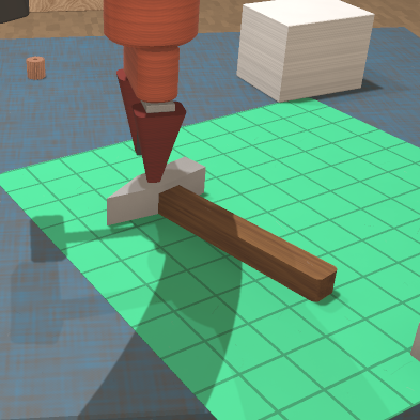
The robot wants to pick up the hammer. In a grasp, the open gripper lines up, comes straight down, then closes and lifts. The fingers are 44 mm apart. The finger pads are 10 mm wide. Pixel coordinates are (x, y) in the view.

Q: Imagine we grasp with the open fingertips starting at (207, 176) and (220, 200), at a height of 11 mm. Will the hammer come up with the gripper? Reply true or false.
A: false
